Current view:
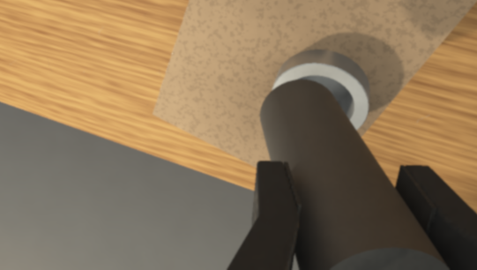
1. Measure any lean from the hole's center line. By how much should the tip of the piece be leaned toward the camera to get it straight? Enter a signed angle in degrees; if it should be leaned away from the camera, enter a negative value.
13°
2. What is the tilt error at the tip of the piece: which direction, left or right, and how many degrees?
Left, 19°
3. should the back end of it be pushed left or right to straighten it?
left
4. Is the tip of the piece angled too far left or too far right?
Too far left
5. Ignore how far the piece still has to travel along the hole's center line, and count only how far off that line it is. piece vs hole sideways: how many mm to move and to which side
6.2 mm, right
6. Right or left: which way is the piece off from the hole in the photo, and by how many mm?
Left, 6.2 mm
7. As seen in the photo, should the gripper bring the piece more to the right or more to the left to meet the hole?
It should bring it more to the right.
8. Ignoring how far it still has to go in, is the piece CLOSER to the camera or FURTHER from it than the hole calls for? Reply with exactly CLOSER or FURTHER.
CLOSER
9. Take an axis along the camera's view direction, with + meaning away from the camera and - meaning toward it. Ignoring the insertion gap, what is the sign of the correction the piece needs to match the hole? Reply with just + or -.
+
